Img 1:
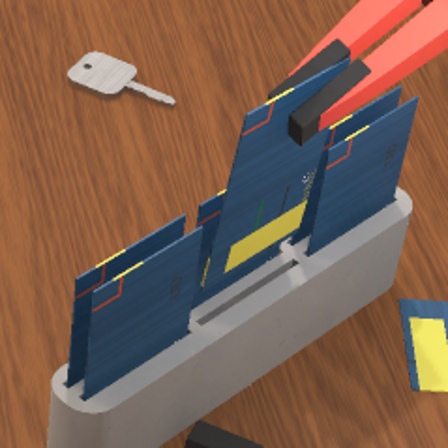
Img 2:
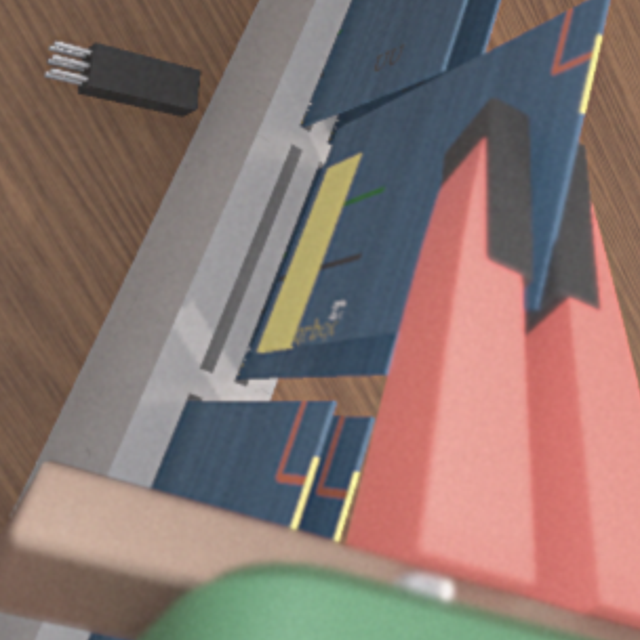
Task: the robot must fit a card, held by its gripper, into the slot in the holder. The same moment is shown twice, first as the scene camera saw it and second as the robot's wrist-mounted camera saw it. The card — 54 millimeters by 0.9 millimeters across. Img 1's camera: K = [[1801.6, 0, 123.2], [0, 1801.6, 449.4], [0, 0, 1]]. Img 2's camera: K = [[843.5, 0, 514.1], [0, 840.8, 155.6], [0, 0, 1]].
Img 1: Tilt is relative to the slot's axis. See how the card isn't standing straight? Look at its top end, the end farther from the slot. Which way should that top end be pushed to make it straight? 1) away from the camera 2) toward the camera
1
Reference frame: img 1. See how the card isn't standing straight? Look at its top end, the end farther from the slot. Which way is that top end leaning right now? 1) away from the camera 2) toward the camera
2
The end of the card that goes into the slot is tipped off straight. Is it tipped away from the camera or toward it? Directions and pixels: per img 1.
away
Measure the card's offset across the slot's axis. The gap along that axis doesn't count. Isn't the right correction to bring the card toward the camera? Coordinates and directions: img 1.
No
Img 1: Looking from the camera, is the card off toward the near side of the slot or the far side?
Near side
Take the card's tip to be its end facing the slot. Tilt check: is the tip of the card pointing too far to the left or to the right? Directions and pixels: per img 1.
left
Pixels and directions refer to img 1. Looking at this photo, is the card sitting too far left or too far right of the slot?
It's sitting too far left.
